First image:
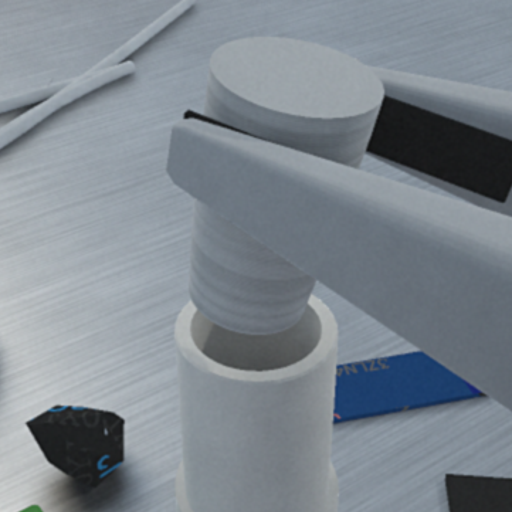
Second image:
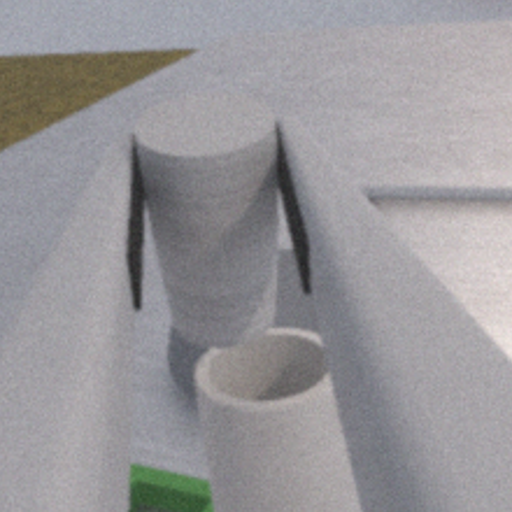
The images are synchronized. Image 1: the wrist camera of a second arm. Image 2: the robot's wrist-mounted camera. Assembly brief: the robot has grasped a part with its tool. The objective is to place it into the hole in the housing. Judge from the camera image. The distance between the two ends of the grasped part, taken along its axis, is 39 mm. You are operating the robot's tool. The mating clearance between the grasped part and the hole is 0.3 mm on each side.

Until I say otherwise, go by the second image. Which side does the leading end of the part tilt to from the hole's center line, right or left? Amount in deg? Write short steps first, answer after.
Leading end at [223, 313]
30 mm back along its center line: [209, 170]
If it were straight, that would be at [201, 158]
The difference has a component of 7.1 px right
At about 5.74 px/mm, that's 7.1 / 5.74 = 1.2 mm
Its top leans asin(1.2 / 30) = 2° that way, so its leading end points left
Answer: 2° left
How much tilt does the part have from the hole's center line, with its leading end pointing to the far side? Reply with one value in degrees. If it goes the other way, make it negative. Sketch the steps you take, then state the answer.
If it were straight, the part would be seen about 63° from end-on
It's seen about 52° from end-on
Its top leans 63 - 52 = 11° to the near side, so its leading end points to the far side
Answer: 11
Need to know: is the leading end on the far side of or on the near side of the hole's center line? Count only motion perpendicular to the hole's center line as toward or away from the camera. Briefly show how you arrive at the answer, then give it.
The second image: leading end at [223, 313], hole at [268, 365]
The first image: leading end at [246, 293], hole at [255, 326]
Let g be the gap along the axis, d the offset away from the second image's camera, and s the offset to the right in the second image
s ≈ -6.9 mm
In the second image it looks 9.8 mm out along the axis: 0.86 g + 0.51 d + 0.01 s = 9.8
In the first image it looks -1.4 mm across the axis (right is positive): -0.9 d + 0.43 s = -1.4
Solving: g = 12.5 mm, d = -1.7 mm
Answer: near side
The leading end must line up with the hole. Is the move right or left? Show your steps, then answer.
Leading end at [223, 313], hole at [268, 365]
Gap along the axis ≈ 12.5 mm
Pushed straight in, it lands at [232, 375]
Its miss has a component of 37.0 px left
Scale that way ≈ 5.35 px/mm
Offset = 37.0 / 5.35 = 6.9 mm
Answer: right
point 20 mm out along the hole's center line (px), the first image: [255, 230]
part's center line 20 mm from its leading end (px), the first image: [270, 191]
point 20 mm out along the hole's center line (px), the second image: [255, 266]
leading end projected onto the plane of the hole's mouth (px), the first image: [247, 353]
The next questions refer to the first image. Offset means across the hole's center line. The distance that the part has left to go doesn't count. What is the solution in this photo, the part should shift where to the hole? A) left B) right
B
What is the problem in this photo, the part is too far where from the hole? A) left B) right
A
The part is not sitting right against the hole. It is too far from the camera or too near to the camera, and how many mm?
Too near to the camera, by 7.0 mm.
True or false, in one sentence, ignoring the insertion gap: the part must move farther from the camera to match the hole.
True, it must move farther from the camera.
